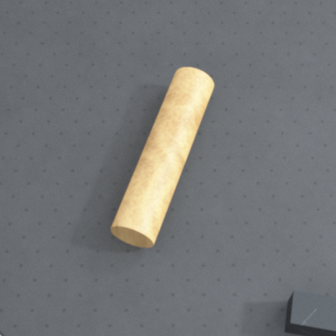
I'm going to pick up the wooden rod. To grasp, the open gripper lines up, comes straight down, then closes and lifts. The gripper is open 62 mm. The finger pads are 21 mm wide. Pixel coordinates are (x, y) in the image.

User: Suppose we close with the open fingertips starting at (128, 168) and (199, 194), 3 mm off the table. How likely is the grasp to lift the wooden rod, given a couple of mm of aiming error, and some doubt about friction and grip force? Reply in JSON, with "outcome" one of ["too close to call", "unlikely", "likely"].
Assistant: {"outcome": "likely"}
